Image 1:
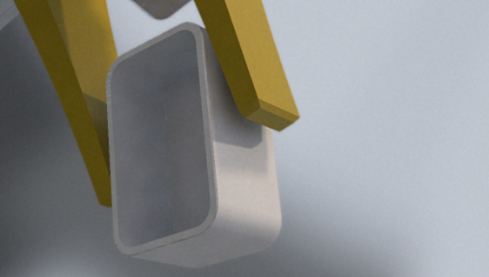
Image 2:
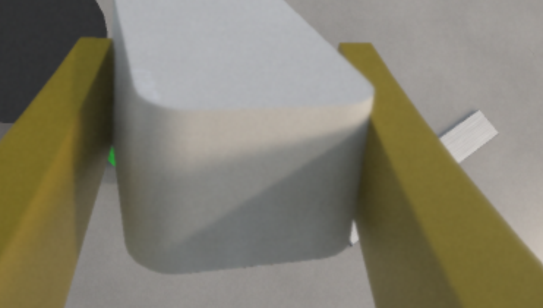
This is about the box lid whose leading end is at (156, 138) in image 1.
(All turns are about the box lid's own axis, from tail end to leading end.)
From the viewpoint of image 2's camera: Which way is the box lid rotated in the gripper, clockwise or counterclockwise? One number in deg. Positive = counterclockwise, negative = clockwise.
14
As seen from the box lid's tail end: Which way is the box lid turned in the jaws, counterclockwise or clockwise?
Counterclockwise
